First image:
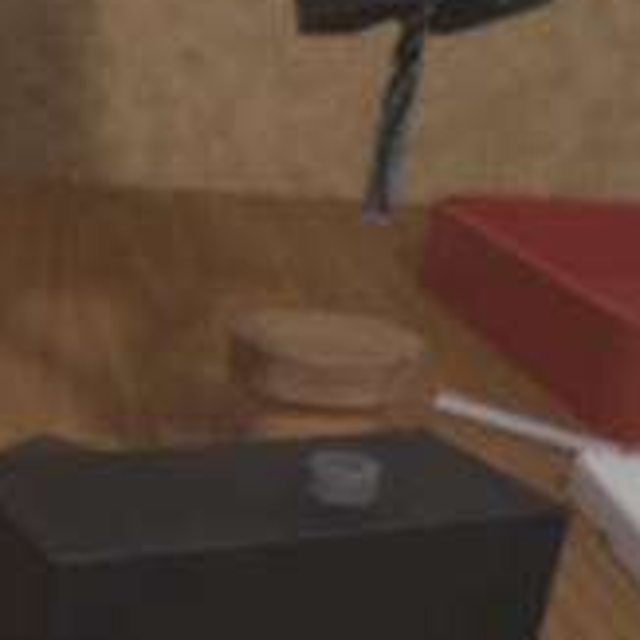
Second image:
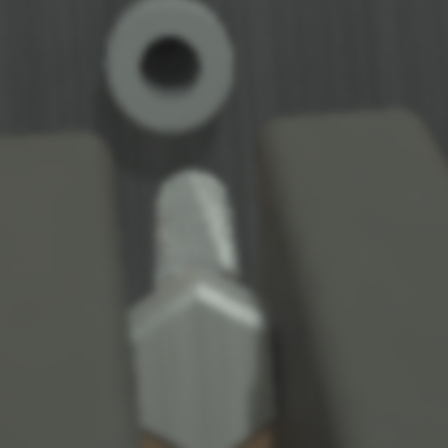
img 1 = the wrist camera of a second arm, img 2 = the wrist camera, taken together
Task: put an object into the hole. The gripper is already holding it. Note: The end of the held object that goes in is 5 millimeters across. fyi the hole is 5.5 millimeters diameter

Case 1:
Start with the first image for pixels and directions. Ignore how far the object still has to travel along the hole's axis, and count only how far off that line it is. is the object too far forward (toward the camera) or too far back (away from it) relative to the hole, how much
too far back, 2.4 mm

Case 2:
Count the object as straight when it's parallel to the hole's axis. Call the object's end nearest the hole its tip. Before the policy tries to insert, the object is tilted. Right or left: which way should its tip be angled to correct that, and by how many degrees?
Right, 2 degrees

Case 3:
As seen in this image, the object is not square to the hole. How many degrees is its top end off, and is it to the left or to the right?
2 degrees, to the right

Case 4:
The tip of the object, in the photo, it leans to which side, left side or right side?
left

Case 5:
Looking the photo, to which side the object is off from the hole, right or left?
Left

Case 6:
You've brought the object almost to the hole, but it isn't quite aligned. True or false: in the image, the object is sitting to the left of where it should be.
True
